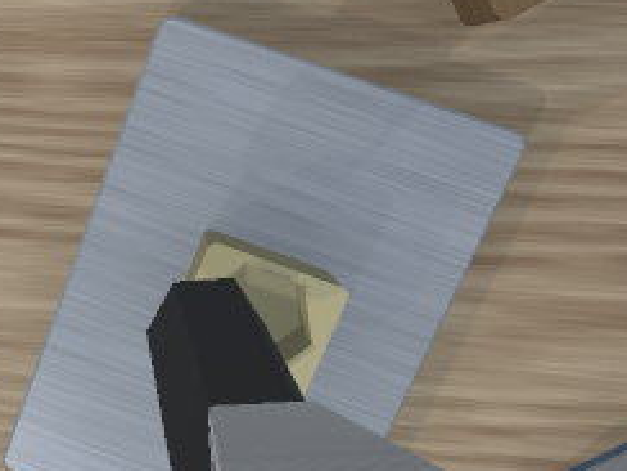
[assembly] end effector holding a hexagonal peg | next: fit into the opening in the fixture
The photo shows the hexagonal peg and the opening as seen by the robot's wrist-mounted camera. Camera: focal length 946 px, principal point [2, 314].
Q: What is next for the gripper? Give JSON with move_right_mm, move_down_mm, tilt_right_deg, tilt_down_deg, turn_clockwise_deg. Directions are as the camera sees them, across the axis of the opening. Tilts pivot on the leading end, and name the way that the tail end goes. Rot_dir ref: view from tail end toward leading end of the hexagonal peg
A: {"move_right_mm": 13.3, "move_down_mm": 3.2, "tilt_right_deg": -4, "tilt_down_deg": -6, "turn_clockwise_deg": 23}
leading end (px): [205, 327]
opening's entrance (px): [255, 324]
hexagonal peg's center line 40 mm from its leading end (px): [230, 399]
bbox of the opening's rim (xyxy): [200, 268, 311, 378]
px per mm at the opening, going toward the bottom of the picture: 3.9
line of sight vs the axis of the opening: 14°
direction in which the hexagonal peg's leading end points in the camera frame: [0.08, -0.33, 0.94]
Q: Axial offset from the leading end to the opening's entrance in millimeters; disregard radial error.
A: Unclear from nearly end-on: probably 11 to 36 mm. A look from the side would help.
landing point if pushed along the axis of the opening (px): [201, 310]
